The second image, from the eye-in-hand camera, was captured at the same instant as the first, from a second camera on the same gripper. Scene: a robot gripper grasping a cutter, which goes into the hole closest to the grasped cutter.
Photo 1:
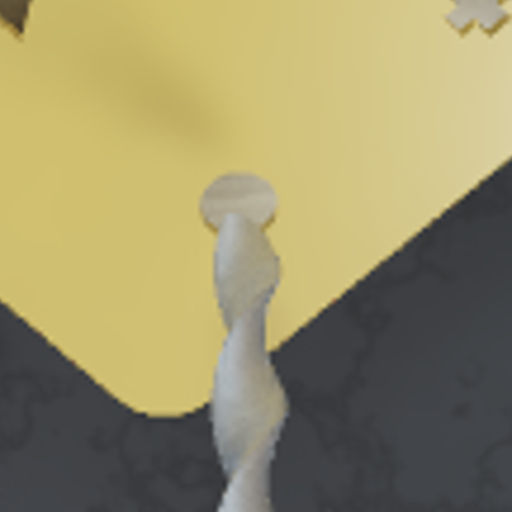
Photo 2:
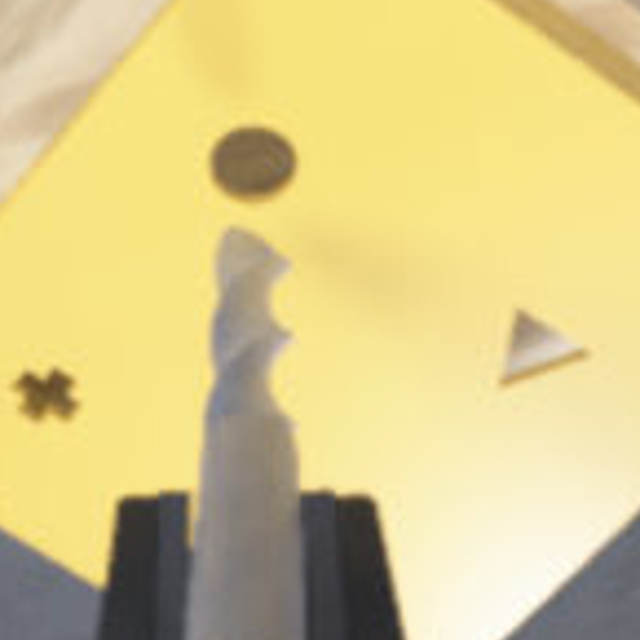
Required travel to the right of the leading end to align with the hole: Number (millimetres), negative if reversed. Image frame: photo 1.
-1
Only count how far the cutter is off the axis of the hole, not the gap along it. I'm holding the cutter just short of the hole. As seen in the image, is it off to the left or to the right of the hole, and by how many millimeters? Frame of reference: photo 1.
To the right, 1 mm
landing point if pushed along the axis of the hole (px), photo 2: (255, 195)
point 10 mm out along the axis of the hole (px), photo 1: (243, 256)
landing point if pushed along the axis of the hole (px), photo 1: (242, 180)
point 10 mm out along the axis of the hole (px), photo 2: (251, 215)
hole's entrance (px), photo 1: (239, 206)
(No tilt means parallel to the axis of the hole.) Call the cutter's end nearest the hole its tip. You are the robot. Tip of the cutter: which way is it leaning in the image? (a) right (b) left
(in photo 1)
a
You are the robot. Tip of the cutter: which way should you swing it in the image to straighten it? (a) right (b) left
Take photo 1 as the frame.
b
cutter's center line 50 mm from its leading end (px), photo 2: (249, 485)
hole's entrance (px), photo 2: (253, 165)
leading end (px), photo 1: (247, 234)
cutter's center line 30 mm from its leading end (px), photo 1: (250, 465)
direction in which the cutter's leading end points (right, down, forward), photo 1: [0.01, -0.51, 0.86]
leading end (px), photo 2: (253, 251)
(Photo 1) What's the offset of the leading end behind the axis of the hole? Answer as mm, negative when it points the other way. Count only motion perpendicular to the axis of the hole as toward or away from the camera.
-3
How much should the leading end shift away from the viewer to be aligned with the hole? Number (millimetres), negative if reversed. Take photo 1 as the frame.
3
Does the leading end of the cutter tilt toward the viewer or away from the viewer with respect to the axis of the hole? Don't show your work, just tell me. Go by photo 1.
toward
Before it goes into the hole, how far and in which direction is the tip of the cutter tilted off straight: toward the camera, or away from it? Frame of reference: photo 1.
10° toward the camera
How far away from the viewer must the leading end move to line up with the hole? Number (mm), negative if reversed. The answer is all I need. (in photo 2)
-3
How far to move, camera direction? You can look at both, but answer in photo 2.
3 mm toward the camera.
